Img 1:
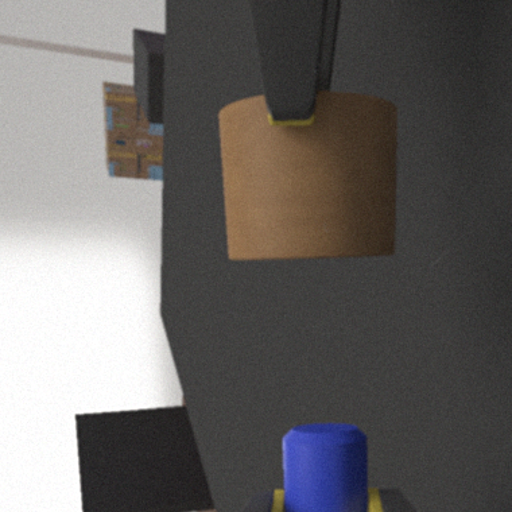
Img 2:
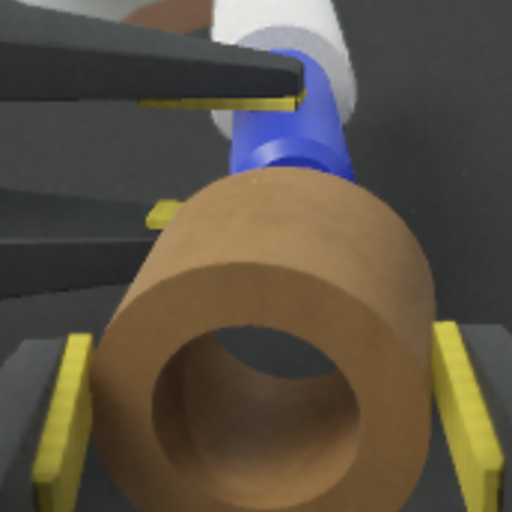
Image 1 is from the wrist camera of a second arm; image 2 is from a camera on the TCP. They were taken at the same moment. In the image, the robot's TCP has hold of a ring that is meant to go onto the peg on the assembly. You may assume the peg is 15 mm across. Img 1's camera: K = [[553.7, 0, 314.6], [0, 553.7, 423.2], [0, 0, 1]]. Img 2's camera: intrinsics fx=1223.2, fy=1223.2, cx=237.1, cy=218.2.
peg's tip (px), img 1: (324, 427)
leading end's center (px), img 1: (312, 257)
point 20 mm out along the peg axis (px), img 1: (321, 312)
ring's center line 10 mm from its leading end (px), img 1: (310, 192)
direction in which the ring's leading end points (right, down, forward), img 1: [0.03, 0.95, 0.30]
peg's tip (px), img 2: (294, 202)
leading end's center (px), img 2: (289, 301)
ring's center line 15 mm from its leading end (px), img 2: (266, 381)
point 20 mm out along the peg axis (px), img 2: (302, 274)
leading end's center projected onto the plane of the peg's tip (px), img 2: (280, 191)
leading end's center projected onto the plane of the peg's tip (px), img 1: (316, 429)
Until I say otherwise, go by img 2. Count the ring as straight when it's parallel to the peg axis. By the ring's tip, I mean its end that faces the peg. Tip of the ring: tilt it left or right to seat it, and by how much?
Left by 10°
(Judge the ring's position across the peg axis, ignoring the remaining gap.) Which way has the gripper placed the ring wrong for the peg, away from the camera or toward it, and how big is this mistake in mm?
Toward the camera, 1.5 mm.
